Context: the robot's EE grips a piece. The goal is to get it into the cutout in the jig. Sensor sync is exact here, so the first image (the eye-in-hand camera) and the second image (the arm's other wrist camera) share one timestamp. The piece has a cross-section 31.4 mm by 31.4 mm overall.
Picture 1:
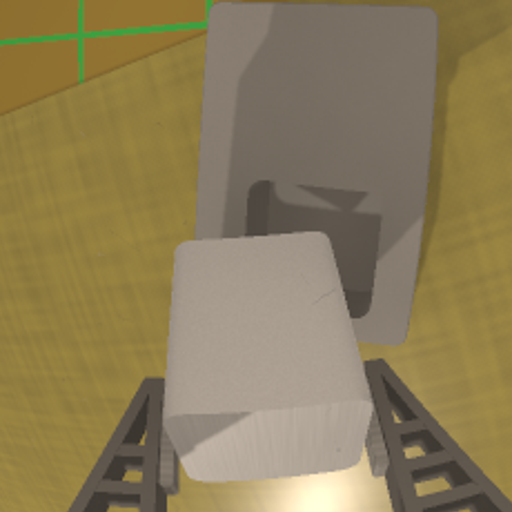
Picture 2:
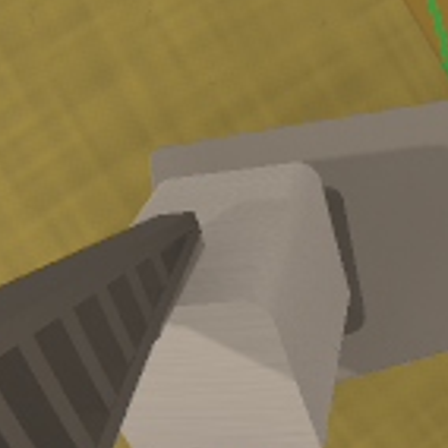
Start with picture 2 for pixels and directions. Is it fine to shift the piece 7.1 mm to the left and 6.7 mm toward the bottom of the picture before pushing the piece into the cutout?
No. That move goes the wrong way. Swing the piece's back end 19° to the right and 28° toward the top of the picture, pivoting on its leading end. Turn it 3° clockwise, as seen from its back end. Shift the piece 7.1 mm to the right and 6.7 mm toward the bottom of the picture. Then guide it straight in.
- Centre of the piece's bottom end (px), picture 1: (256, 287)
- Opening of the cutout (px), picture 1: (308, 251)
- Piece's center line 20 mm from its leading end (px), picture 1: (263, 362)
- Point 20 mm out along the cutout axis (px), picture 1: (283, 281)
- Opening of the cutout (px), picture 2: (280, 273)
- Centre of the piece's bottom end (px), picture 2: (253, 246)
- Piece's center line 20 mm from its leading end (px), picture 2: (225, 313)
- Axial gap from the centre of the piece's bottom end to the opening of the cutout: 12.9 mm
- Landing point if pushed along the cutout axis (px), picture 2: (245, 240)
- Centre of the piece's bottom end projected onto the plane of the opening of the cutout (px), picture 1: (274, 268)
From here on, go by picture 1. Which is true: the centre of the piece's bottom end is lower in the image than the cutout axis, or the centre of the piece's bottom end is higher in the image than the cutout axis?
Lower
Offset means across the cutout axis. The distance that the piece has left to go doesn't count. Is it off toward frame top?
No
